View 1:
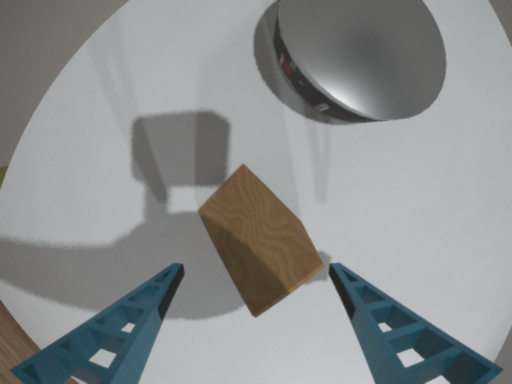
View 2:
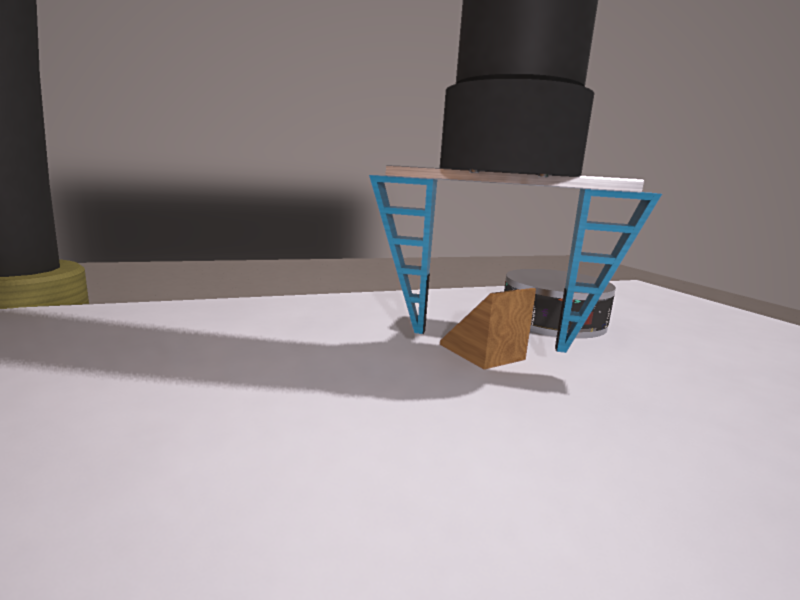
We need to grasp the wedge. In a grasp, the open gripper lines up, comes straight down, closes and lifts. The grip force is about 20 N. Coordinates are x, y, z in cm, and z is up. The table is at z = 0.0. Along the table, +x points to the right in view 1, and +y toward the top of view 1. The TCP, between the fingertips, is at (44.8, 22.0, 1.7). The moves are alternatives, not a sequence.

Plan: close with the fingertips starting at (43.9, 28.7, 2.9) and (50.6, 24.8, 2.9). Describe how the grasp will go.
The fingers miss it, and close on air.

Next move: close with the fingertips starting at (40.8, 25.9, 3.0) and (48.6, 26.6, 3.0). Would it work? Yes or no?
No

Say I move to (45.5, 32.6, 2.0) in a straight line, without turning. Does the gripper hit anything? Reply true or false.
true

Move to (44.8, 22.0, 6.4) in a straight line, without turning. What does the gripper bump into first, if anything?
Nothing

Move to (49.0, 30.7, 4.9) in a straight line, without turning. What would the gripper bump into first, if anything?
Nothing
